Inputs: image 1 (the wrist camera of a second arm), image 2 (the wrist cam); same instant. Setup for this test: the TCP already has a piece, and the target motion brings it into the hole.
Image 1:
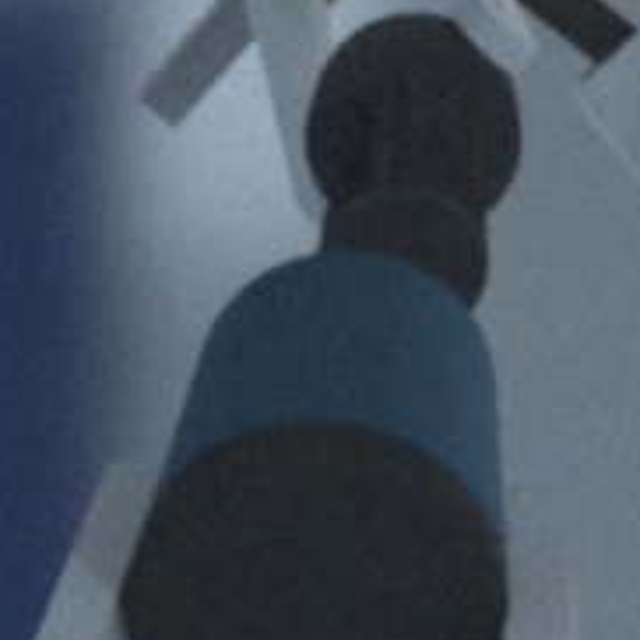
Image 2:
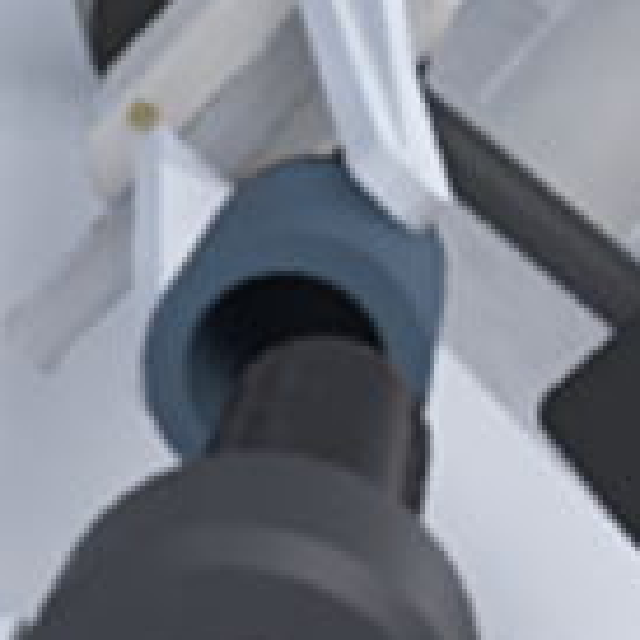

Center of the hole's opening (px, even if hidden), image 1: (346, 393)
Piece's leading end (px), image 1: (402, 268)
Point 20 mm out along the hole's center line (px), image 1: (355, 322)
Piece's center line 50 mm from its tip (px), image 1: (412, 151)
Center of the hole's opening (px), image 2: (286, 371)
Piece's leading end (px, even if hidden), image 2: (325, 438)
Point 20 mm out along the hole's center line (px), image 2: (265, 424)
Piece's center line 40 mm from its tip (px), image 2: (283, 584)
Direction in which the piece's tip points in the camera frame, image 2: [0.01, -0.38, 0.93]
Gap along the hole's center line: 27 mm
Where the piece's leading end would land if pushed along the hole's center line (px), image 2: (346, 364)
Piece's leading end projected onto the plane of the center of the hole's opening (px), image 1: (396, 357)
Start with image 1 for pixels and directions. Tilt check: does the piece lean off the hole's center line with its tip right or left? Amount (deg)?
0 degrees
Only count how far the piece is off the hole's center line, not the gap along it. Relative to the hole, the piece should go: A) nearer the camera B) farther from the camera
B
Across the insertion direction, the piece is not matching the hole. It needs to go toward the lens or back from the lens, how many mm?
Back from the lens, 4 mm.
